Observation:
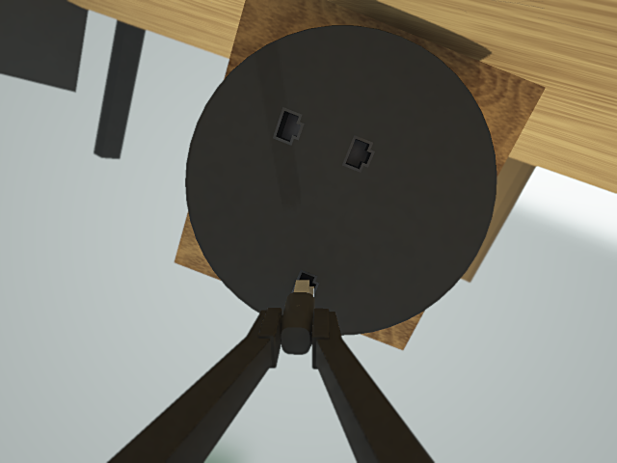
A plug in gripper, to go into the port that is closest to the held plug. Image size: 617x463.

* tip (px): (303, 290)
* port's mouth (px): (304, 284)
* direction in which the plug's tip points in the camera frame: [0.05, -0.28, 0.96]
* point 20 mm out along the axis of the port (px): (300, 302)
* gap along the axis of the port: 7 mm
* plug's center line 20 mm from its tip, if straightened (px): (298, 310)
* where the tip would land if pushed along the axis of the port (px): (304, 284)
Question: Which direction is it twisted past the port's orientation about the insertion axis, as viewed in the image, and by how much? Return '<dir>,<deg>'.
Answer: counterclockwise,21
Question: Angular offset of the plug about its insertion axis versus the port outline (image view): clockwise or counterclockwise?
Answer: counterclockwise
